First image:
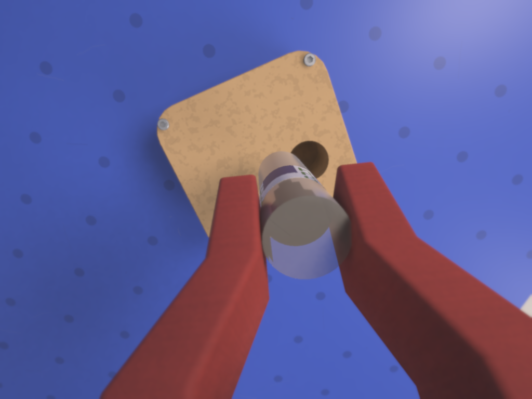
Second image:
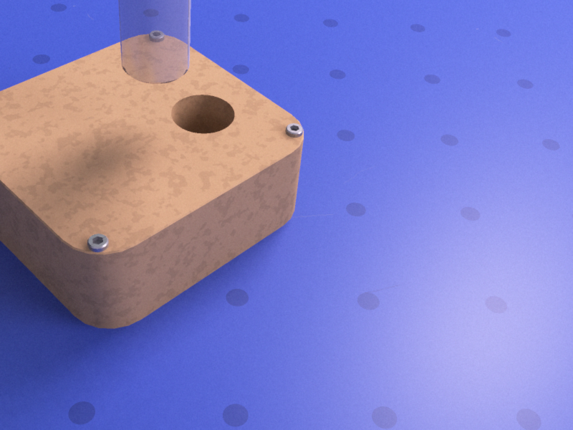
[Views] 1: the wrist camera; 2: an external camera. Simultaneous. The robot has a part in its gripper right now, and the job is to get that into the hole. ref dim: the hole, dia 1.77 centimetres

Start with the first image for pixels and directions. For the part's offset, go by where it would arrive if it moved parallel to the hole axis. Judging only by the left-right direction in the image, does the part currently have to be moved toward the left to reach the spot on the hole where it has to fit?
No
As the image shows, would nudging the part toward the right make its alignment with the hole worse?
No
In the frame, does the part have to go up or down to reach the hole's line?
It has to go up in the frame.
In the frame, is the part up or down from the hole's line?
It's down from the line in the frame.
